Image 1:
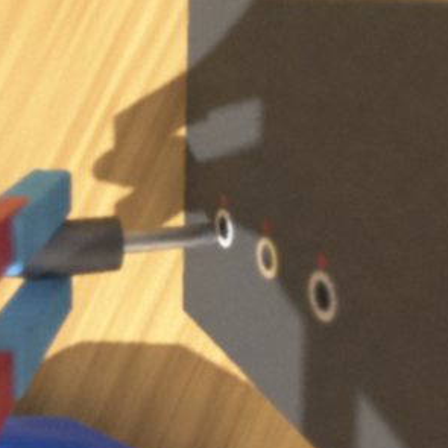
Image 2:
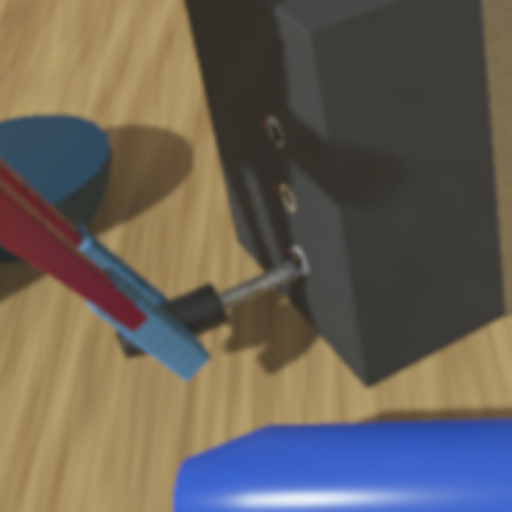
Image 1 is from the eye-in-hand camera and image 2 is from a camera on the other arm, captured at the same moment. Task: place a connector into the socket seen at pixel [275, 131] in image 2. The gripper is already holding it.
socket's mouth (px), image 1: (322, 296)
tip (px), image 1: (213, 233)
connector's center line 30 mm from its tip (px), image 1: (44, 249)
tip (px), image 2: (296, 268)
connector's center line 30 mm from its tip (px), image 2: (163, 327)
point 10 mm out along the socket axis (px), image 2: (230, 149)
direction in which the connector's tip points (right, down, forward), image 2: [0.83, -0.33, 0.45]
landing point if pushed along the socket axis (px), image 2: (302, 265)
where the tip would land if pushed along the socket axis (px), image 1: (221, 232)
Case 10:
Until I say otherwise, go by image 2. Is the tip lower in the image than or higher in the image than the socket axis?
lower
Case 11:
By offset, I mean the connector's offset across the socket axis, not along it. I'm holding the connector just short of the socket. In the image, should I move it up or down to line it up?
up
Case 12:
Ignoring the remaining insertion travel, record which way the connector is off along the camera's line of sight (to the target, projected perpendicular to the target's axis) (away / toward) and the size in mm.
Away, 19 mm
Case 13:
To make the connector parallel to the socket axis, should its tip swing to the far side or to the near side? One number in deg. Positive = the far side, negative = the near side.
1
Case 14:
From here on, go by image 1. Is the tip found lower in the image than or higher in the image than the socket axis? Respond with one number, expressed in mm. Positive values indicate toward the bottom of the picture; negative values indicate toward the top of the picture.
-12
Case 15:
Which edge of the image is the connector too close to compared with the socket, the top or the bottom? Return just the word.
top
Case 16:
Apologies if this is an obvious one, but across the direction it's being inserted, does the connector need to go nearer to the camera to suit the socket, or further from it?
nearer
